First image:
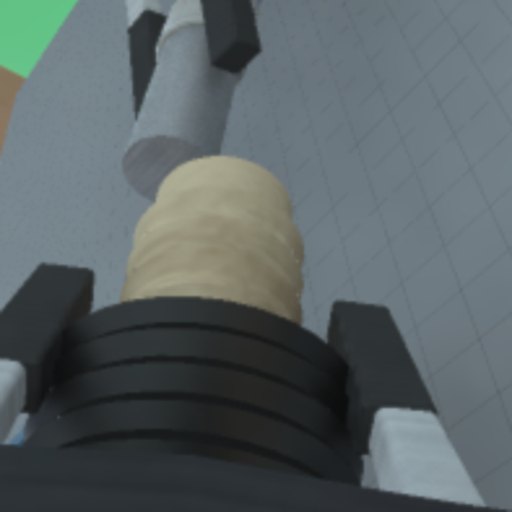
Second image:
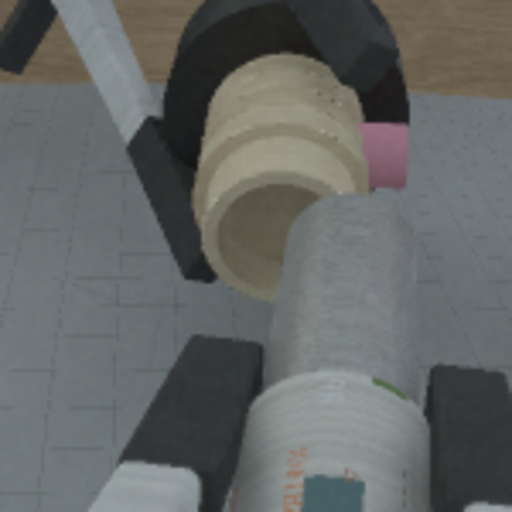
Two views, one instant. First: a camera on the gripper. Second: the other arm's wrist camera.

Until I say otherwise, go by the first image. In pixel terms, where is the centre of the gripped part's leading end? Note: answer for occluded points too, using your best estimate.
(223,209)
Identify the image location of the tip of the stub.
(167,171)
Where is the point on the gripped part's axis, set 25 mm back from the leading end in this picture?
(211,307)
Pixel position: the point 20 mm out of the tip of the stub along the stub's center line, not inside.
(148,241)
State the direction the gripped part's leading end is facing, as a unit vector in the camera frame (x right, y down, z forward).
[0.05, -0.75, 0.66]
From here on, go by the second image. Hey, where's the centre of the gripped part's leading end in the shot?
(280,239)
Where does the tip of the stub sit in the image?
(351,249)
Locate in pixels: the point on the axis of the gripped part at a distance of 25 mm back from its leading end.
(283,166)
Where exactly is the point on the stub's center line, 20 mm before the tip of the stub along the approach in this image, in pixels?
(357,183)
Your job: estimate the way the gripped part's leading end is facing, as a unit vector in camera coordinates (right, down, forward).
[0.08, 0.67, -0.74]
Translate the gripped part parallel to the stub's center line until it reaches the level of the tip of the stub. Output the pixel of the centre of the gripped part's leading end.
(271,287)
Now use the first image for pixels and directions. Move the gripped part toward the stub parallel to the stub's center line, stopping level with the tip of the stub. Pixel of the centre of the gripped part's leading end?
(233,162)
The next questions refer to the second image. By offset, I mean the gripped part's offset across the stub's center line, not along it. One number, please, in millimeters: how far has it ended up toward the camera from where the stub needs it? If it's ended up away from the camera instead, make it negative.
-8.8 mm
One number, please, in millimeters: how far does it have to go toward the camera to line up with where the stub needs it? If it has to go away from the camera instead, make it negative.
+8.8 mm
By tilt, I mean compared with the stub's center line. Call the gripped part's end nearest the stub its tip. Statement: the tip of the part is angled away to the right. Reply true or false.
true
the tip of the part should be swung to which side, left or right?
left
